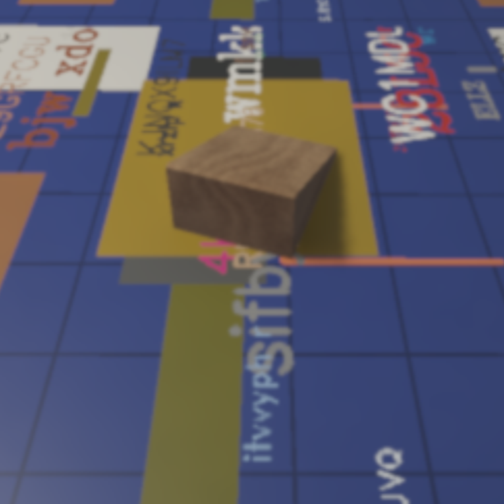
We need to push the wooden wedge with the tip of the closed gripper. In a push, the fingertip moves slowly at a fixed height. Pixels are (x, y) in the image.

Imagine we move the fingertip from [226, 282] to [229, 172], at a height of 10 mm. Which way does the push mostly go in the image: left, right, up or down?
up

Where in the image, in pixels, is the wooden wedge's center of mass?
[253, 182]

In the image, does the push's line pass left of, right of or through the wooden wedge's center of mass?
Left of it

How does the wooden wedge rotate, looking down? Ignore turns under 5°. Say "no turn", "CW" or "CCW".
CW
